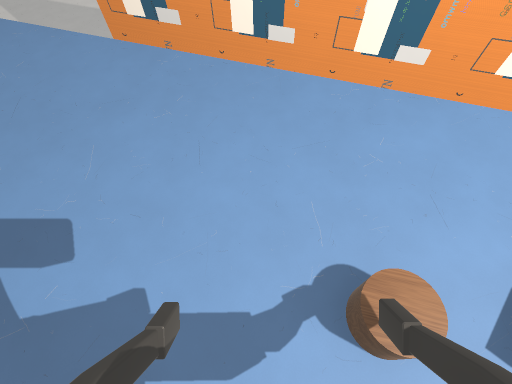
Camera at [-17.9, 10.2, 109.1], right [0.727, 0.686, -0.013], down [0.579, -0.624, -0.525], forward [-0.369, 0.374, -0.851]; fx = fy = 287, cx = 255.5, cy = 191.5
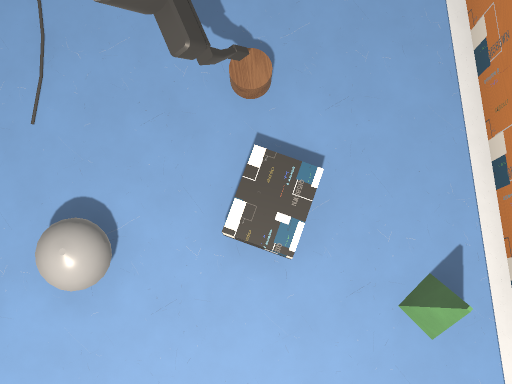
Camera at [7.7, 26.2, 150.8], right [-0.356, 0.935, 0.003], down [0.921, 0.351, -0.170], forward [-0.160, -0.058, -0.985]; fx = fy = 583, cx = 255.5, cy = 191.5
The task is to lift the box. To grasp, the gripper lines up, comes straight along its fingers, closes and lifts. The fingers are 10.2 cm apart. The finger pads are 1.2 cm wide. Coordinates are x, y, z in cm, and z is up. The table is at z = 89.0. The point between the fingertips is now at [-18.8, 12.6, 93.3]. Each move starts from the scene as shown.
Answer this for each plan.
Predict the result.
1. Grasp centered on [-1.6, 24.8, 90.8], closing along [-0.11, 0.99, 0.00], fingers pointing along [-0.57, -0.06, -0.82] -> It's held firmly, and lifts cleanly.
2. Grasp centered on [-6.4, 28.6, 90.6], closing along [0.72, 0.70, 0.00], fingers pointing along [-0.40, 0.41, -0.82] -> It slips out as the fingers close.
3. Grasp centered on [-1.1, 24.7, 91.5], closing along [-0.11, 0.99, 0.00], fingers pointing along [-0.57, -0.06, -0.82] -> It's held firmly, and lifts cleanly.
